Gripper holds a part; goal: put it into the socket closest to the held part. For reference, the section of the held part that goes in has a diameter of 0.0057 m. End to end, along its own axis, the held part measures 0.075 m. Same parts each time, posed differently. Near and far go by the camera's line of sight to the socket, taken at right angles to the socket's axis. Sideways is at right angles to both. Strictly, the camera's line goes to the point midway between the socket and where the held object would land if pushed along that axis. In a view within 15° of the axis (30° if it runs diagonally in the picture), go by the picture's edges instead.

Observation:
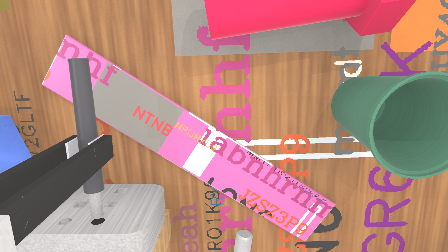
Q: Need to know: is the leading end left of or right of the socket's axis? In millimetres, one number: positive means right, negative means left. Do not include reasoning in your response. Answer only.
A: 0.0

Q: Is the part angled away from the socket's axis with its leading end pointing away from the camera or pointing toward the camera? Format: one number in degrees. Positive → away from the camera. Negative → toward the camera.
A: 0

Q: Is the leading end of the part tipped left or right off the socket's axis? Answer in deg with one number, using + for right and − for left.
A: 0
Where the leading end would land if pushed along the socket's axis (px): (98, 221)

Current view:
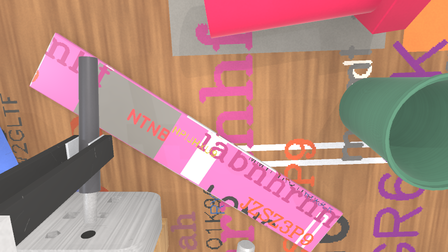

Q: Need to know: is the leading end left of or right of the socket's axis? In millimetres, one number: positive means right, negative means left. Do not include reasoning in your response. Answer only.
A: 1.5

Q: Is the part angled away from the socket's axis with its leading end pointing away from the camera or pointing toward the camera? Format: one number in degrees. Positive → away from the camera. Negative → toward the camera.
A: -11

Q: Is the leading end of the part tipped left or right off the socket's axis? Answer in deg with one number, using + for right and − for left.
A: -6
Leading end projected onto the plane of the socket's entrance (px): (91, 229)

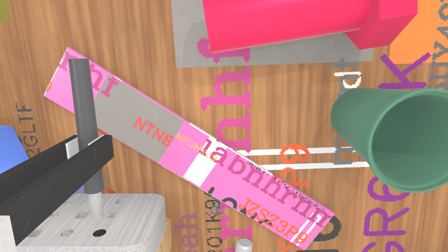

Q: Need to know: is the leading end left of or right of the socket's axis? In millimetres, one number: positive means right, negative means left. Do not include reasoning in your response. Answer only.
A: 0.1

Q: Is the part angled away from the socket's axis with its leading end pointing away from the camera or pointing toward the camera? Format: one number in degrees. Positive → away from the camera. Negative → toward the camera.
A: 0

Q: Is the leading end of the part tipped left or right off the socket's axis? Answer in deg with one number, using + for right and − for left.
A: 0
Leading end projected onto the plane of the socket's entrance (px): (99, 232)

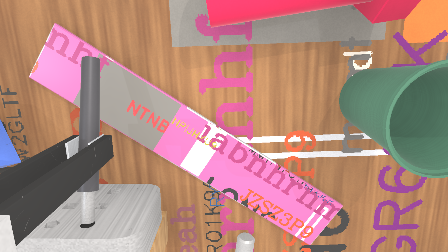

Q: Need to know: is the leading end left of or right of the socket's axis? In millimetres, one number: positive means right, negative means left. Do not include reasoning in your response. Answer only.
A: 0.0

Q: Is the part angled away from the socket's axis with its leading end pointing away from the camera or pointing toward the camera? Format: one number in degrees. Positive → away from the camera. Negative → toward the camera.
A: -15

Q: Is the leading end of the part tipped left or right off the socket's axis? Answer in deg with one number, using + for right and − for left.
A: -8
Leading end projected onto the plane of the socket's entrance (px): (88, 224)

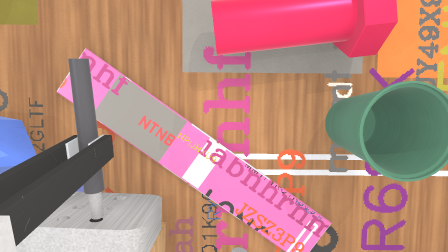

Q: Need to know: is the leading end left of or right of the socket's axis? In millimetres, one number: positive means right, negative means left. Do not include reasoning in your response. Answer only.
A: 0.6

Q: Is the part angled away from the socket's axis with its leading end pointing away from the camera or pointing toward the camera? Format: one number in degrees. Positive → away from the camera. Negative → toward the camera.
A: 8

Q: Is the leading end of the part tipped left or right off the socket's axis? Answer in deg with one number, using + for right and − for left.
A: 6
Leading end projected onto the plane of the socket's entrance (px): (97, 221)

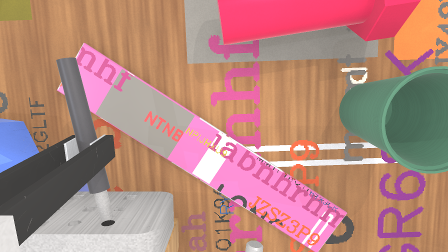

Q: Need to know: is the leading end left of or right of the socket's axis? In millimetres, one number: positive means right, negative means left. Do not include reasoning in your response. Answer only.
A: -0.3

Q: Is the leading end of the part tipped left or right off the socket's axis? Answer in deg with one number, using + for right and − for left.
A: 10
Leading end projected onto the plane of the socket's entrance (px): (107, 224)

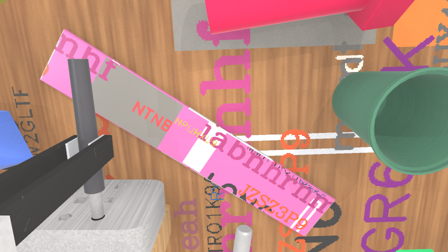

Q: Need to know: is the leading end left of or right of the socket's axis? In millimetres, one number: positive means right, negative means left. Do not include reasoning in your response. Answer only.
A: 0.1

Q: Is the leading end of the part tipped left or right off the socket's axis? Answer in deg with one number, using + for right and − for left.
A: 0
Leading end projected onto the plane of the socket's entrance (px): (98, 216)

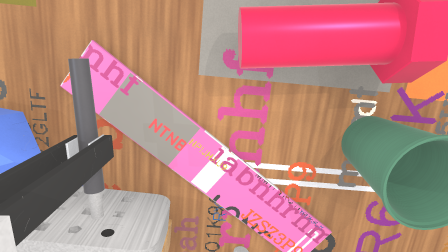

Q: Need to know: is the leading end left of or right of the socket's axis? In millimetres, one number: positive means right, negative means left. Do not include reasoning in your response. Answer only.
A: -4.7

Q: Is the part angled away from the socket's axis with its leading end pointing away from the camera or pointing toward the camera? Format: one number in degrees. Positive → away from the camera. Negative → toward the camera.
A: -4

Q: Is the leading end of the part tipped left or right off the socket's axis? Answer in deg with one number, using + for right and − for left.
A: 6
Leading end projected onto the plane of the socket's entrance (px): (97, 231)
